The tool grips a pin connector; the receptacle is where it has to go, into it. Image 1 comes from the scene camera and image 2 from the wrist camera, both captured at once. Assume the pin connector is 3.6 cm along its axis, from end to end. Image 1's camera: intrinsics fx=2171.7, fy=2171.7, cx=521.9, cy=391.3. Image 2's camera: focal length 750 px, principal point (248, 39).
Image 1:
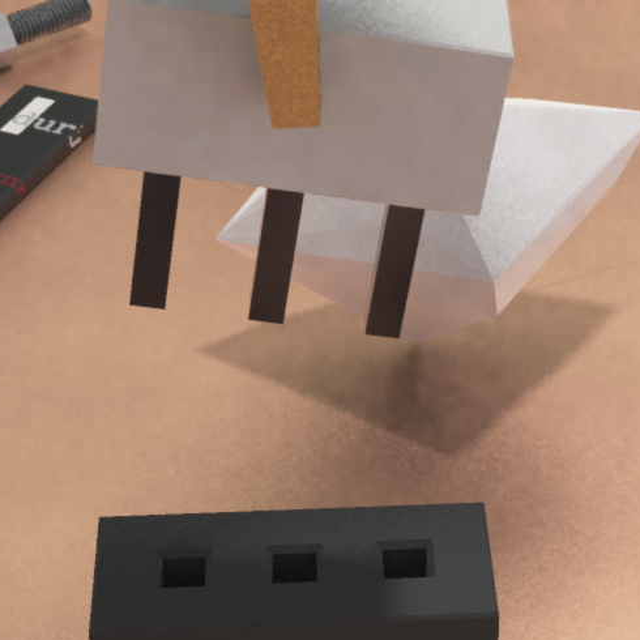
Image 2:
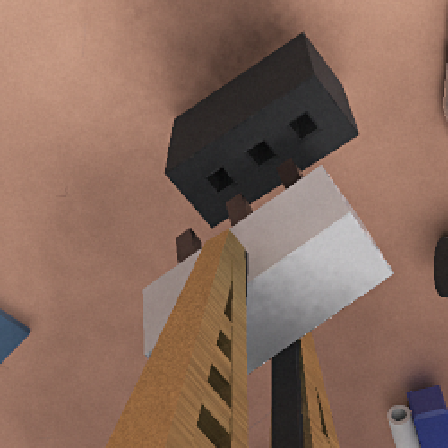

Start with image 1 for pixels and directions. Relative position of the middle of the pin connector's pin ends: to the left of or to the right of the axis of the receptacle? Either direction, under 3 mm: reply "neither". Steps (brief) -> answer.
Leading end at (266, 312), receptacle at (294, 563)
Gap along the axis ≈ 28.5 mm
Pushed straight in, it lands at (275, 523)
Its miss has a component of 16.8 px left
Scale that way ≈ 9.2 px/mm
Offset = 16.8 / 9.2 = 1.8 mm
So: neither
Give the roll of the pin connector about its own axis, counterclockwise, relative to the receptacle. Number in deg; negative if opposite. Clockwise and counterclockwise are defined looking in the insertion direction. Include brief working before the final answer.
Across its leading end, its midline runs from (130, 295) to (399, 328)
Matched to the receptacle, that would run from (130, 298) to (398, 325)
So it's rolled about 2° clockwise
So: -2
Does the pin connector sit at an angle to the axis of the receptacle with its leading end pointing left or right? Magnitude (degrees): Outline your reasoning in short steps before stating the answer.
Leading end at (266, 312)
20 mm back along its center line: (292, 145)
If it were straight, that would be at (258, 143)
The difference has a component of 33.4 px right
At about 10.34 px/mm, that's 33.4 / 10.34 = 3.2 mm
Its tail end leans asin(3.2 / 20) = 9° that way, so its leading end points left
So: left, 9°
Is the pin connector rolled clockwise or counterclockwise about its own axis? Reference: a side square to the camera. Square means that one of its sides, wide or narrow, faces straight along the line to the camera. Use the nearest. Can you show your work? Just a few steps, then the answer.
Across its leading end, its midline runs from (130, 295) to (399, 328)
Square to the camera, that would run from (131, 290) to (398, 332)
So it's rolled about 3° counterclockwise
So: counterclockwise
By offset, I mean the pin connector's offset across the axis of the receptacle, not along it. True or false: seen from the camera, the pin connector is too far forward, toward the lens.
False
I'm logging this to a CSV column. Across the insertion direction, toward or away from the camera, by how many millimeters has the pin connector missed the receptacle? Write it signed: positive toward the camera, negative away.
-6.8
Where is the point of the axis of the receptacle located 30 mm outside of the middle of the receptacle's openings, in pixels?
(285, 337)
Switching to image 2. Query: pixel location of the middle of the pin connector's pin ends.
(238, 204)
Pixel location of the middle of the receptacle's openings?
(261, 154)
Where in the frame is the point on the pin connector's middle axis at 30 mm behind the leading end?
(264, 290)
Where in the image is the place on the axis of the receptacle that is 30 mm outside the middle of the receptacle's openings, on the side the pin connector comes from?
(266, 227)
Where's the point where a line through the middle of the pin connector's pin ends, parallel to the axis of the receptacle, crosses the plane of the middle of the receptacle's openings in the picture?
(237, 138)
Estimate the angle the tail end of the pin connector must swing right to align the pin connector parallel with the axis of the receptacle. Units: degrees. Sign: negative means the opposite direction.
-8
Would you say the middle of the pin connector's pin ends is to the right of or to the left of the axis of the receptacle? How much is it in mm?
left, 5.4 mm
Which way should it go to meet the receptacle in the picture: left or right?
Right
